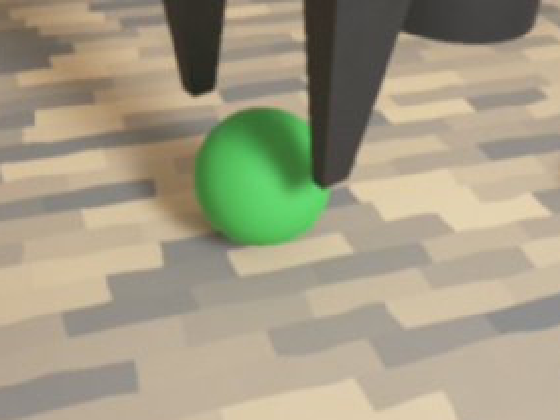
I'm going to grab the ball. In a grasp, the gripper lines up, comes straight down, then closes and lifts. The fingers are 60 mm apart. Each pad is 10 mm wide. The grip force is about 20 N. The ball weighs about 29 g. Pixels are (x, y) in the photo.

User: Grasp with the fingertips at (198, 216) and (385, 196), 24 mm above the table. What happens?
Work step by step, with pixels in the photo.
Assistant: Way in: clear.
The fingers overlap it by 16 mm from their tips.
They meet a corner or a slope.
That's too steep for friction to hold.
Answer: It slips out as the fingers close.
